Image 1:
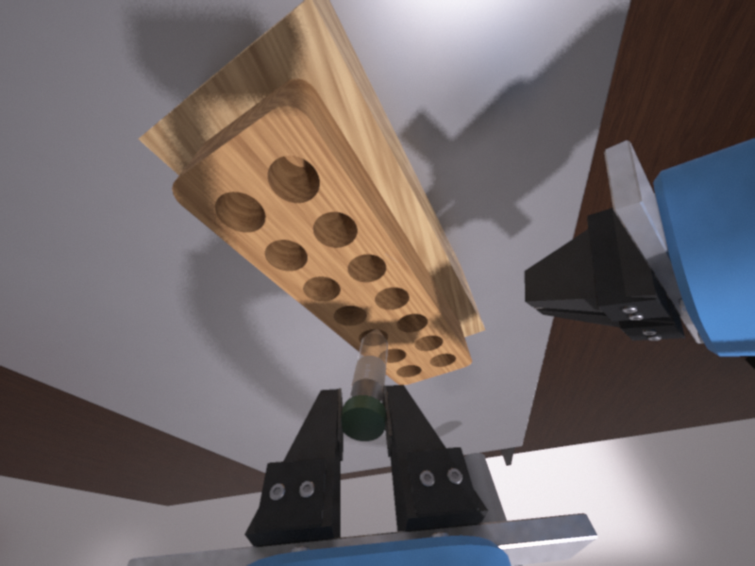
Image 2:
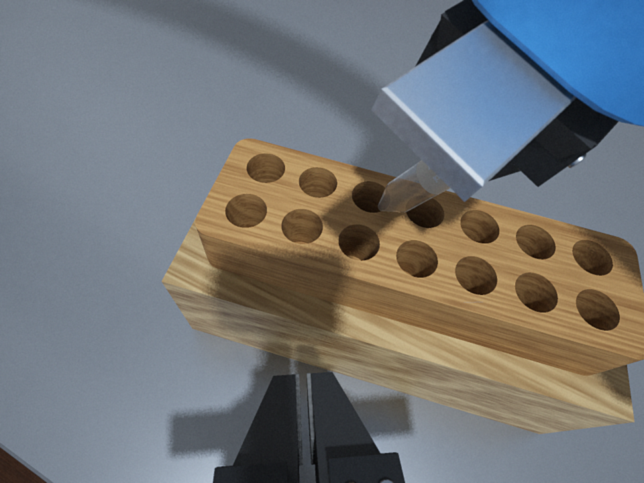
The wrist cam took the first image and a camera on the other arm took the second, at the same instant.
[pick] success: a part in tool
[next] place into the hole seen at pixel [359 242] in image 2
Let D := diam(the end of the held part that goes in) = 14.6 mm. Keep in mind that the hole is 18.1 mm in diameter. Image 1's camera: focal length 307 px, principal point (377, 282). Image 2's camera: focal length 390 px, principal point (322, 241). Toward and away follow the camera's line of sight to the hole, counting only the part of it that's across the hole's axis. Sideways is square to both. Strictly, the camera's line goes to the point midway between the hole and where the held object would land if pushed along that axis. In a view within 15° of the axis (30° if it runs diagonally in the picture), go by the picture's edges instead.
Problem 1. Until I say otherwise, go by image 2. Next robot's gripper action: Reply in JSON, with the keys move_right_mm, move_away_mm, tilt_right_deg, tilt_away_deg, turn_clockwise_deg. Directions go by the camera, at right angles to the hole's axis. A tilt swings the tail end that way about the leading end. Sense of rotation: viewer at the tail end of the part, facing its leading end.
{"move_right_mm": -3.9, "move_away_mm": -20.8, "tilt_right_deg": -25, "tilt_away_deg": 2, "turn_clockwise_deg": 0}
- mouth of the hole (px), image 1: (412, 323)
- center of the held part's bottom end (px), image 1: (376, 331)
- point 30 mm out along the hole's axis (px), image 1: (421, 371)
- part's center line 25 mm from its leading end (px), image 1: (372, 358)
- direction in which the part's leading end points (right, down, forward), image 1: [0.08, -0.39, 0.92]
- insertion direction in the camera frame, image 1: [-0.07, -0.72, 0.69]
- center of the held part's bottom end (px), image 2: (381, 207)
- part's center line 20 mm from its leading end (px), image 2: (409, 189)
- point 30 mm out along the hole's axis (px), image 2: (373, 201)
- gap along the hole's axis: 1 mm
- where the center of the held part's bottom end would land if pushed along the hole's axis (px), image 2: (380, 208)
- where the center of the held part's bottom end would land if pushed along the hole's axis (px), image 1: (376, 330)

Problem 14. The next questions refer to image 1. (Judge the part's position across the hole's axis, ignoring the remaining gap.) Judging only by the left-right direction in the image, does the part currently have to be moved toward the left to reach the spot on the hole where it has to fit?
No

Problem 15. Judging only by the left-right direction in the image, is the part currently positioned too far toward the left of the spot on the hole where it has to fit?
Yes
